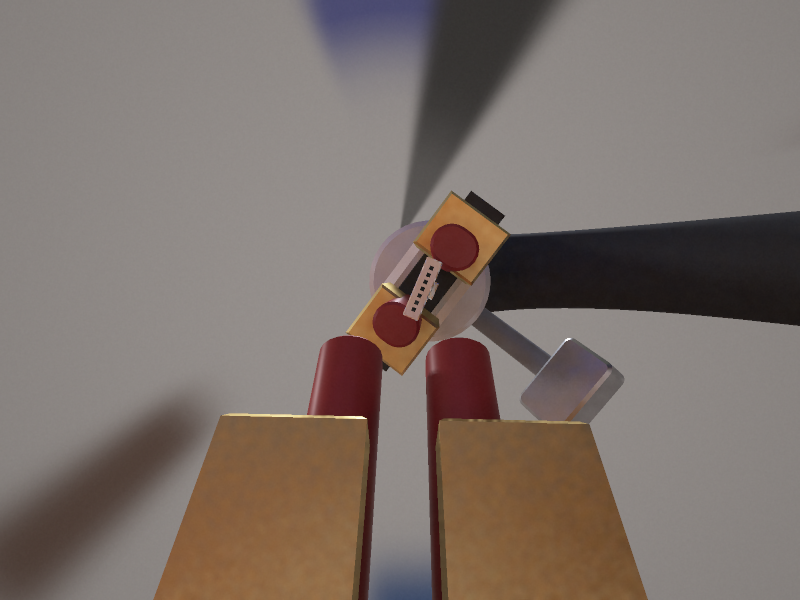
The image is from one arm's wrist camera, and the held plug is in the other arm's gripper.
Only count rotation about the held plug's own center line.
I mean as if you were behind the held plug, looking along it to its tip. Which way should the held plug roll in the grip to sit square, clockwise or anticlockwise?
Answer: anticlockwise
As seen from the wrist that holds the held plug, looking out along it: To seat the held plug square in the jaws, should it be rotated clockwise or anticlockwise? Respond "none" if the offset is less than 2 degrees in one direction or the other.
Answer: anticlockwise
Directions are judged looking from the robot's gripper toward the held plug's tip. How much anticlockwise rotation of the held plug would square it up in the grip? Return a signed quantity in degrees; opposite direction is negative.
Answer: 14
